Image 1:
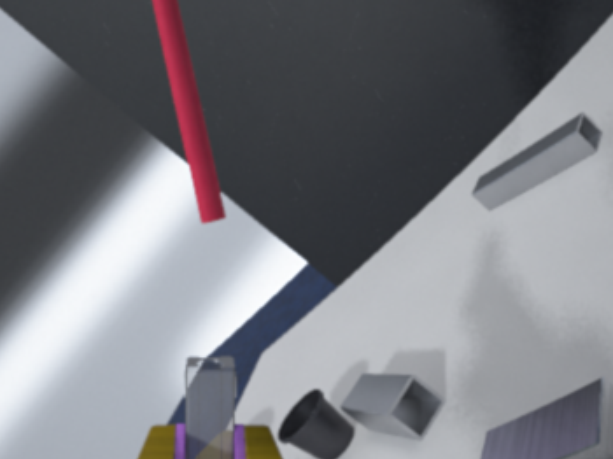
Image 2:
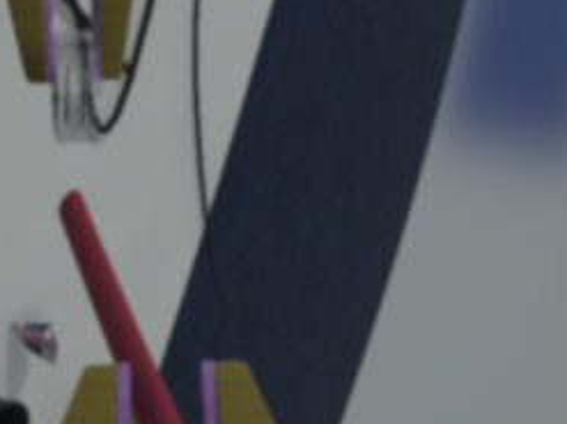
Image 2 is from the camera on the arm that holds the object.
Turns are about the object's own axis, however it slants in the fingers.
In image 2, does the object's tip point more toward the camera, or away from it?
away
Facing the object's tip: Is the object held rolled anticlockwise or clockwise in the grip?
anticlockwise
